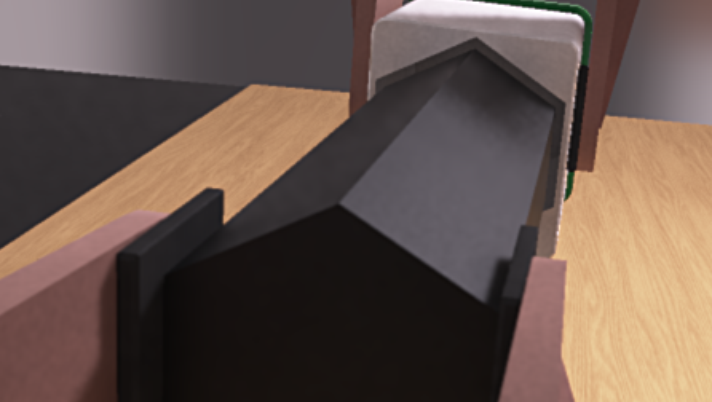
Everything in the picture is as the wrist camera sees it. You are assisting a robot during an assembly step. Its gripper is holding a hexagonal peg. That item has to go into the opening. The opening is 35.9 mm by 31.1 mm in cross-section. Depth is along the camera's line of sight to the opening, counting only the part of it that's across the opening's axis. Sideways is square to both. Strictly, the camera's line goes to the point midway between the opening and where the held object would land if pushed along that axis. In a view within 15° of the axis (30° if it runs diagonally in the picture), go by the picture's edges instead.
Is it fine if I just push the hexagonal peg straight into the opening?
Yes. It's lined up and straight, so guide it straight in.
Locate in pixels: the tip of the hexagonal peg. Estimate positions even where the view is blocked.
[466, 144]
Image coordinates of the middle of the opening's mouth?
[466, 144]
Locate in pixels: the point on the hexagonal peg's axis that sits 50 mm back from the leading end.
[408, 245]
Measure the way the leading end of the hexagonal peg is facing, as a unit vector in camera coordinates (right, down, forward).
[-0.01, -0.27, 0.96]
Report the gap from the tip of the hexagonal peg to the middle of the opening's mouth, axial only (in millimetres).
0.2 mm
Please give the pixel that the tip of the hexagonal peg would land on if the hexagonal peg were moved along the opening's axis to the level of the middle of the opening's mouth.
[466, 144]
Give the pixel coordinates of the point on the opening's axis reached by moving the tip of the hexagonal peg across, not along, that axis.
[466, 144]
